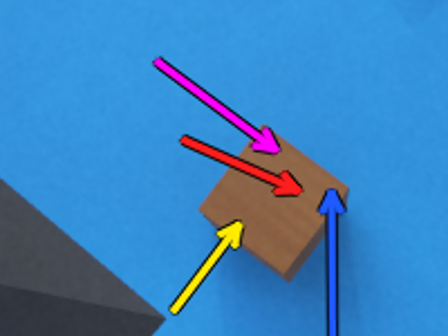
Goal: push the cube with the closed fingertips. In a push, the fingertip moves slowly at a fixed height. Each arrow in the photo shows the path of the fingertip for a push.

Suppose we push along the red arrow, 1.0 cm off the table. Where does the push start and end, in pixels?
From (184, 140) to (297, 190)

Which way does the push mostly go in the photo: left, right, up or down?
right

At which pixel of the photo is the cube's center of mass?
(276, 208)

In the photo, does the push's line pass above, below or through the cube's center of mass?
Above it

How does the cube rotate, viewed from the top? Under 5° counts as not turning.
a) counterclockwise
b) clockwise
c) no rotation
b
